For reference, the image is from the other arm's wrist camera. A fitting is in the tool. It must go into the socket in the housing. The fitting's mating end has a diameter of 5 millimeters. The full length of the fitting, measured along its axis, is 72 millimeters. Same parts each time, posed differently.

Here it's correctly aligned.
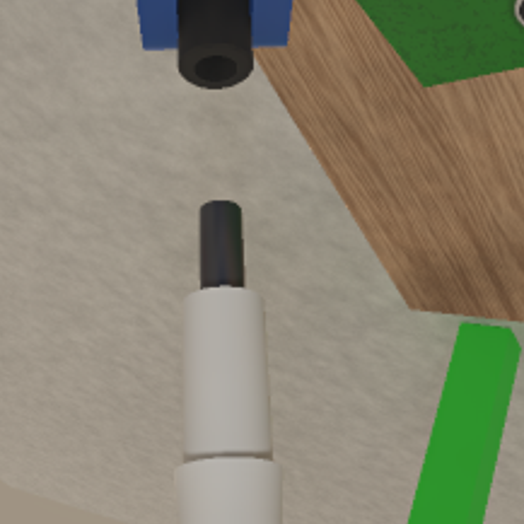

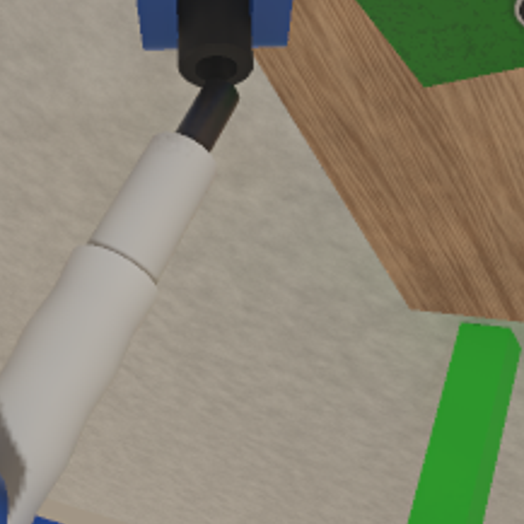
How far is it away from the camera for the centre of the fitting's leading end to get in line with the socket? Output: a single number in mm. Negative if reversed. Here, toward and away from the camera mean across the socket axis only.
-1.0
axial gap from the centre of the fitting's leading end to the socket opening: 2.8 mm

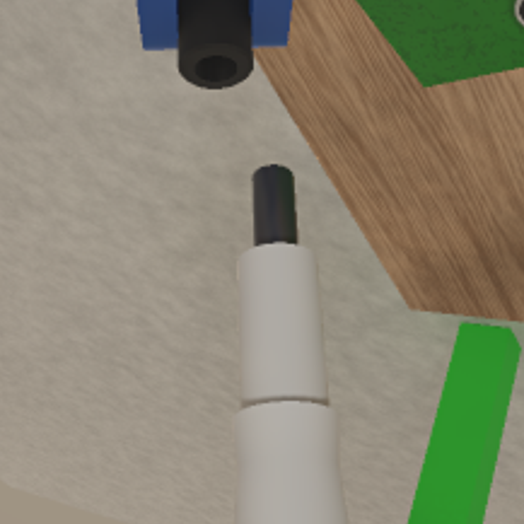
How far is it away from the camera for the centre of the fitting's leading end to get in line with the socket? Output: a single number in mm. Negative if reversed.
-0.3
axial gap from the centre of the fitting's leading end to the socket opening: 15.7 mm

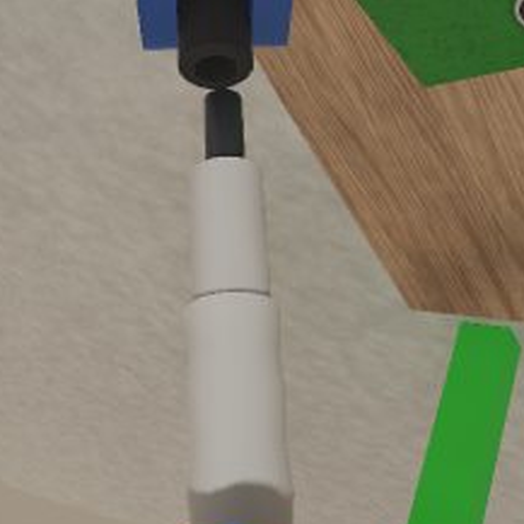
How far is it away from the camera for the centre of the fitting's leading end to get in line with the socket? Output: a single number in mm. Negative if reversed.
-3.4
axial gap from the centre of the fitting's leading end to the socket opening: 2.3 mm

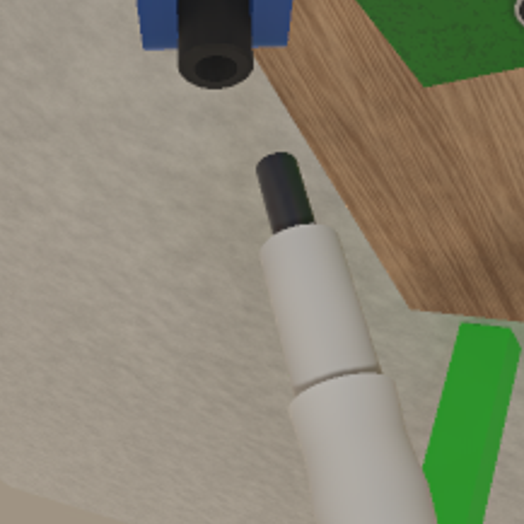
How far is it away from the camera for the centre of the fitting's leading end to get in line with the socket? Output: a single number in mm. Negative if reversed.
+1.3
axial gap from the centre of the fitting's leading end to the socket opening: 15.3 mm

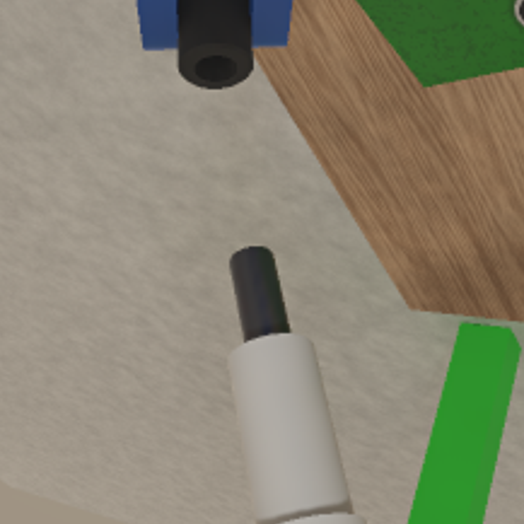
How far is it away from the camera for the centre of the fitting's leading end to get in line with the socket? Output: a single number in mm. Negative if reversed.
+2.0
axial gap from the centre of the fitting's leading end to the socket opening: 27.2 mm

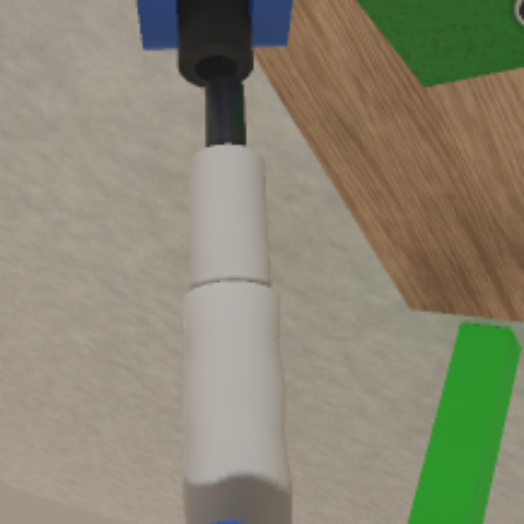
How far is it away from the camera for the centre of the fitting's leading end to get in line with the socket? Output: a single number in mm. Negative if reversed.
-0.5
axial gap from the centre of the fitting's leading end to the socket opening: 2.4 mm

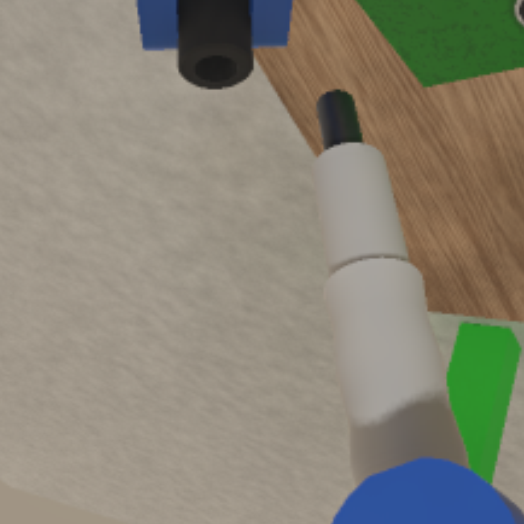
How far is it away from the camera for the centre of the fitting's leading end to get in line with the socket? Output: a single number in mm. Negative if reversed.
-5.6
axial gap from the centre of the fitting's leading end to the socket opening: 2.7 mm
